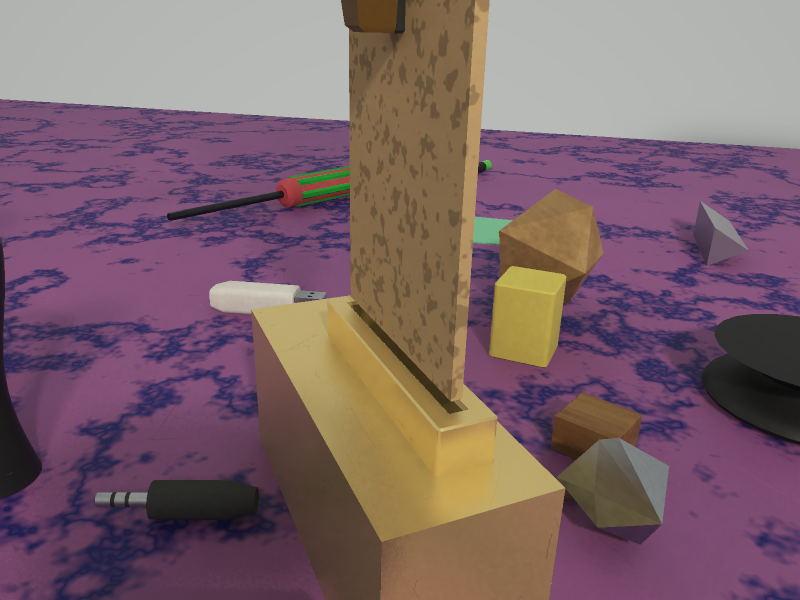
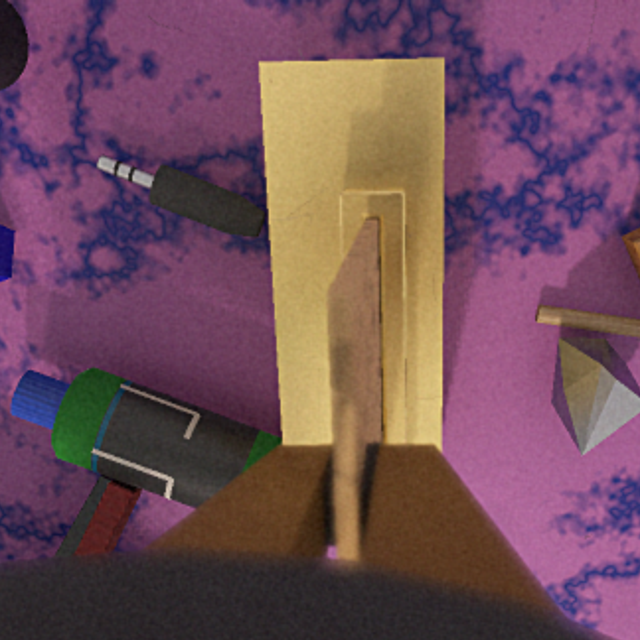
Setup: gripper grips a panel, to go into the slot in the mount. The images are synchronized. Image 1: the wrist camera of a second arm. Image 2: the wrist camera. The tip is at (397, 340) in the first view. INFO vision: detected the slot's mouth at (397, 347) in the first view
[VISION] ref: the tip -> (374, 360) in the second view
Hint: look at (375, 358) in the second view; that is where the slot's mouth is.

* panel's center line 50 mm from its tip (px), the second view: (361, 448)
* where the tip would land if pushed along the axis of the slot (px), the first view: (397, 347)
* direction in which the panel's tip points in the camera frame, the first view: [-0.02, 0.92, 0.39]
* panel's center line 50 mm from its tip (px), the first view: (403, 88)
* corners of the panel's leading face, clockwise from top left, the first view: (350, 296), (359, 295), (462, 400), (450, 402)
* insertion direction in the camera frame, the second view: [0.03, -0.36, 0.93]
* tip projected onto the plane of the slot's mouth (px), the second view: (374, 358)

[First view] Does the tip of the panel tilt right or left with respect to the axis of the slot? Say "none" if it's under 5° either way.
none
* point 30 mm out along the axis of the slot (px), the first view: (401, 207)
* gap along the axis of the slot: 2 mm

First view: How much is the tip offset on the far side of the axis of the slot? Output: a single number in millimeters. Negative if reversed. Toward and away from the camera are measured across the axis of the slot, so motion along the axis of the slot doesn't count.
0
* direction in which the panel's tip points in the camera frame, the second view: [0.03, -0.36, 0.93]
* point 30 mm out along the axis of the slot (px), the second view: (368, 402)
